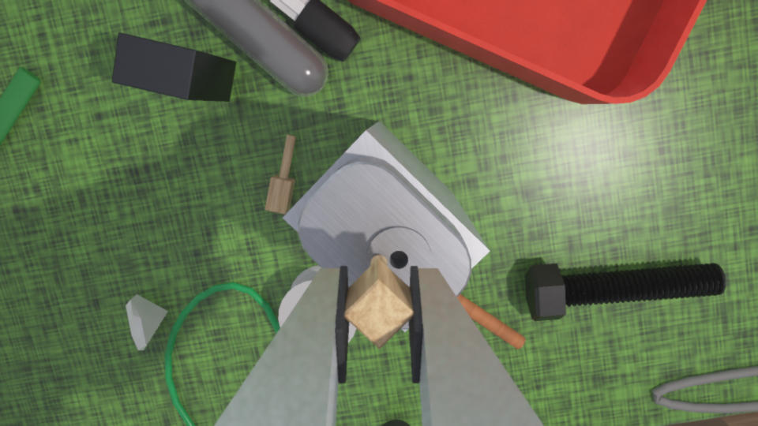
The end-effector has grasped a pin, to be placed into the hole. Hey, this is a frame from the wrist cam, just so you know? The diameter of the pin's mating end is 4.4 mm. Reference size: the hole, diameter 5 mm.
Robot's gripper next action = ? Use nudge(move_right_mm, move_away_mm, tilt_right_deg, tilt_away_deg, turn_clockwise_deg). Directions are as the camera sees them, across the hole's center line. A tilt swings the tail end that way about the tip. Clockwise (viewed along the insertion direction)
nudge(5.1, -0.8, -2, 0, 0)

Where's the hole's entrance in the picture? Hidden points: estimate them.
[398, 259]

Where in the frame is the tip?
[378, 263]

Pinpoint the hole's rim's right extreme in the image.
[408, 260]

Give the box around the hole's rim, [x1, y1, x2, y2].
[389, 250, 408, 268]

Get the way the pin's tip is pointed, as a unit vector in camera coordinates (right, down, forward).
[0.00, -0.18, 0.98]

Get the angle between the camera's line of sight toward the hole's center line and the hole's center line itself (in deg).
15.0°

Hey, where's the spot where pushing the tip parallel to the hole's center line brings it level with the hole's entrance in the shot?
[379, 261]

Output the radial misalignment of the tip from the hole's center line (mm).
5.2 mm
